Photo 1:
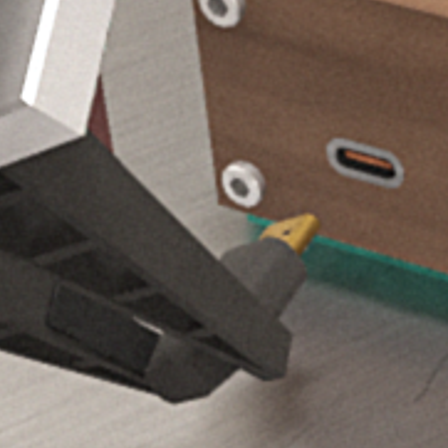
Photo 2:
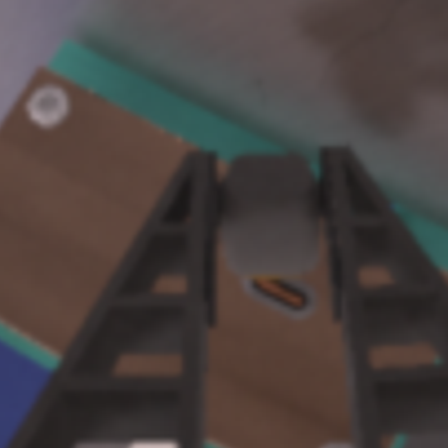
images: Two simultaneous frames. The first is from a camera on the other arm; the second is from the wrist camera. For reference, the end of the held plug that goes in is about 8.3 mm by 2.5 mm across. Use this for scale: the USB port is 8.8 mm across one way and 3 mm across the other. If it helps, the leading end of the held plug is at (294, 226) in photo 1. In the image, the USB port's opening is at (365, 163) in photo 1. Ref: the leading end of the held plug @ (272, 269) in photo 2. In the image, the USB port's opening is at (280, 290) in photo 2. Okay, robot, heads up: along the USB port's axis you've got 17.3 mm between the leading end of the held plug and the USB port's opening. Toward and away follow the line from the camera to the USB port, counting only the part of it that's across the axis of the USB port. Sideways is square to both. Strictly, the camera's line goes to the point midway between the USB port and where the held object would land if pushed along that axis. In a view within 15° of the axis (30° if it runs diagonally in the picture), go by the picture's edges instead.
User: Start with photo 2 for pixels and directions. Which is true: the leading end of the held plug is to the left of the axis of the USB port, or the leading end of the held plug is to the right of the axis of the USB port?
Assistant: Left

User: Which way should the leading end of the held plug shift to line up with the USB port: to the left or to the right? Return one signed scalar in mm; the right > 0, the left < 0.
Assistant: 1.3

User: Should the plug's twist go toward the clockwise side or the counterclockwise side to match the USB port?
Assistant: clockwise

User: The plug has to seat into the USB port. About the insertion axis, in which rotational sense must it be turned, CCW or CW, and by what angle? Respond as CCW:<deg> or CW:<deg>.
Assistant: CW:30

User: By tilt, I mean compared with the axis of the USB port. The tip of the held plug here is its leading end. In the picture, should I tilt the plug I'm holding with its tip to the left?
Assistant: Yes

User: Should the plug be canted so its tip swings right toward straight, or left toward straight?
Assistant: Left

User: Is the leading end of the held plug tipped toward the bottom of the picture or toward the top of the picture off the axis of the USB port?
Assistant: Down

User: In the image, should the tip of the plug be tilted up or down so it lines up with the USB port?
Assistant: up

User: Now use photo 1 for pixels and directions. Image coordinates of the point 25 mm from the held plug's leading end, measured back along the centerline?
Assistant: (190, 365)

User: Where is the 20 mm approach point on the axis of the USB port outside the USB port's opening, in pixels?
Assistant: (275, 244)

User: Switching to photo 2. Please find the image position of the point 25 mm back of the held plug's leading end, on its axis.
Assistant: (269, 187)

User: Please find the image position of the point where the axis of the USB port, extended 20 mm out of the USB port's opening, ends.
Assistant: (283, 261)

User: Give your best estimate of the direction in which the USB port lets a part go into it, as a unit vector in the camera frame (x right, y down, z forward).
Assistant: [0.02, 0.46, 0.89]

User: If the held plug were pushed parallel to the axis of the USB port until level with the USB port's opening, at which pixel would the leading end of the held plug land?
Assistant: (270, 294)

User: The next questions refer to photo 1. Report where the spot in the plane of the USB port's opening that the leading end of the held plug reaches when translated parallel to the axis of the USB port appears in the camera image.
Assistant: (371, 157)
